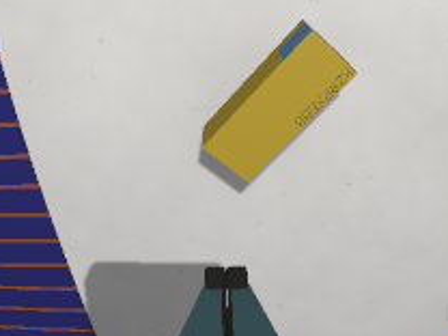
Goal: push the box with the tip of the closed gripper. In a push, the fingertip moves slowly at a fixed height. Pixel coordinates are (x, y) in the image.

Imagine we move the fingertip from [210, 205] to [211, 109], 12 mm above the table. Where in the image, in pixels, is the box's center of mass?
[275, 101]

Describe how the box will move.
It slides, and turns clockwise by about 30° (seen from above).
